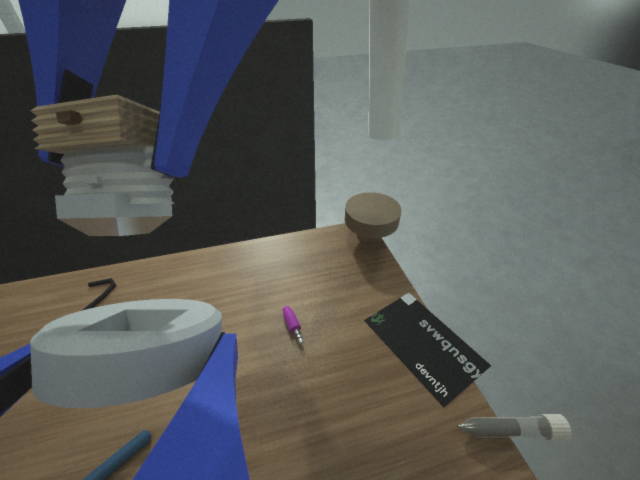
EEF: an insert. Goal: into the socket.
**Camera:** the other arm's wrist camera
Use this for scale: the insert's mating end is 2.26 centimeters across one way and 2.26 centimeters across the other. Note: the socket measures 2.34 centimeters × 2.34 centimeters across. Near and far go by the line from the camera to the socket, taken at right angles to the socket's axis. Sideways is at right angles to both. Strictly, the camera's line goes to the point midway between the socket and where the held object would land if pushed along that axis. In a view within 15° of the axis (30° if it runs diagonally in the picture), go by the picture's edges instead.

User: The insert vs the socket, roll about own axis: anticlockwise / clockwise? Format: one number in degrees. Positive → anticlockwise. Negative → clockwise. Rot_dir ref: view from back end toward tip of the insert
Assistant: -16

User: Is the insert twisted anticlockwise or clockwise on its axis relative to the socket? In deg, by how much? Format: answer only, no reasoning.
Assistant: 16° clockwise

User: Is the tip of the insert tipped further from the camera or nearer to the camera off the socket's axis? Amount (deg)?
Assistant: 1° further

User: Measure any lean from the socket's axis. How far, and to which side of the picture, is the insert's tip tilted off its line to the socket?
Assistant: 2° to the right

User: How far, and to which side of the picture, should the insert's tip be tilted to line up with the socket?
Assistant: 2° to the left

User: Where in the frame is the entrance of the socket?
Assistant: (139, 319)

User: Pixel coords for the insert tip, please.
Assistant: (120, 234)

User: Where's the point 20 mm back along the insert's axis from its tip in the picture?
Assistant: (115, 172)

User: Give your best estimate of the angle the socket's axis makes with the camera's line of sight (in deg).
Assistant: 75

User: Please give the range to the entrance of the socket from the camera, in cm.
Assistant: 12.2 cm

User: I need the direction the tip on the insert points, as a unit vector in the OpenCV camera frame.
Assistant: [0.02, 1.00, 0.09]

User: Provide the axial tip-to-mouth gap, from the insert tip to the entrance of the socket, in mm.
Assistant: 27.8

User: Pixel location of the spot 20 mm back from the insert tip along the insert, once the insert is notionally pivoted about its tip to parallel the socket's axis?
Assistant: (118, 173)

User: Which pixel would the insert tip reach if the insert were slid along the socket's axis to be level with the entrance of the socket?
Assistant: (122, 318)
